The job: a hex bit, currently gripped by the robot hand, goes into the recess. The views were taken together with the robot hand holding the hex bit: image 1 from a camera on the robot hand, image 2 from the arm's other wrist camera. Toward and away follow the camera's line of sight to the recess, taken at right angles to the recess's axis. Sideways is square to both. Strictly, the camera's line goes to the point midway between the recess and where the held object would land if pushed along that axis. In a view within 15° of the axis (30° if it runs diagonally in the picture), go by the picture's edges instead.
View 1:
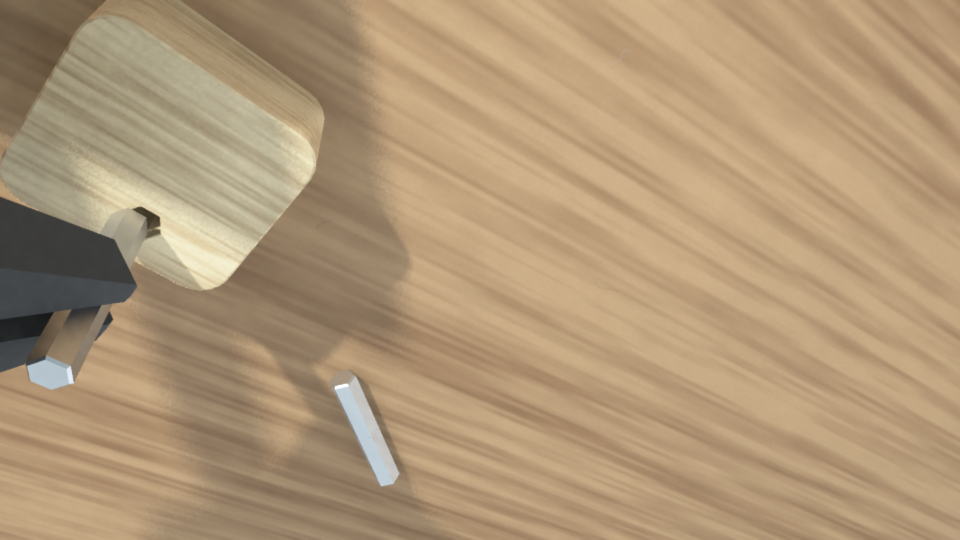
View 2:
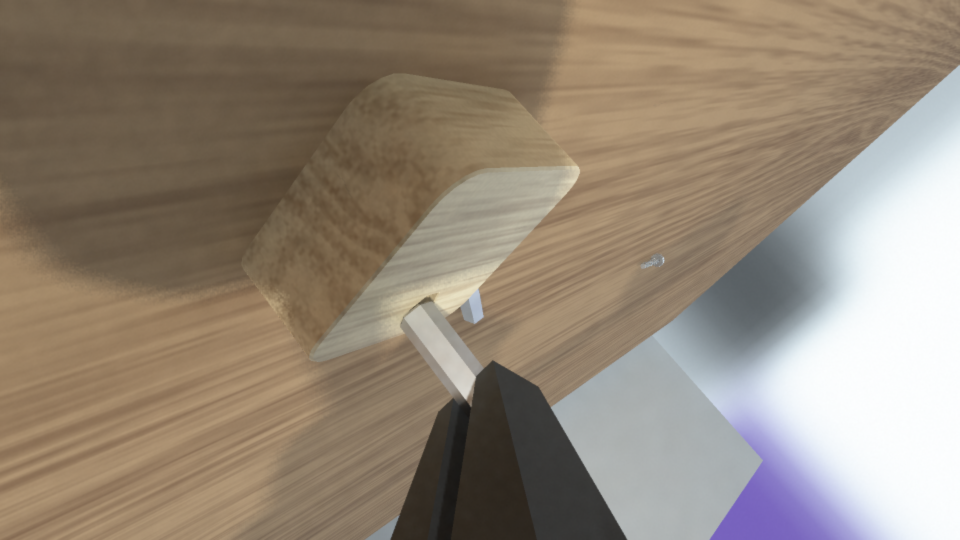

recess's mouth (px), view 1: (141, 223)
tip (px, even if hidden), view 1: (130, 222)
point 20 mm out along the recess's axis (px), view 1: (107, 290)
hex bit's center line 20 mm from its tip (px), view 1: (93, 291)
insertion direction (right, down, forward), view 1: [-0.09, -0.58, 0.81]
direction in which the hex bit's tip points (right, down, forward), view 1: [-0.08, -0.60, 0.80]
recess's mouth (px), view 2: (422, 306)
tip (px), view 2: (414, 312)
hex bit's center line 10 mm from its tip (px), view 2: (450, 359)
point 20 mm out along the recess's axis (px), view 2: (496, 399)
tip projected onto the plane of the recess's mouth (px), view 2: (413, 311)
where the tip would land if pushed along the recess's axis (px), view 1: (130, 221)

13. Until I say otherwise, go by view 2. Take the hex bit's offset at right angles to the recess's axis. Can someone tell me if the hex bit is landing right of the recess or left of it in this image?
It's landing left of it.

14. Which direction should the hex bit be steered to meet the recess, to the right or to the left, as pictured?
It should be steered to the right.

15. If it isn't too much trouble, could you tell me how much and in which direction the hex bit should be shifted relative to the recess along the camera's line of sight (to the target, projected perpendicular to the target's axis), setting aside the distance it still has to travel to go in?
1.0 mm away from the camera

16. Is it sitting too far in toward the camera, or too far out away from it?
Too far in toward the camera
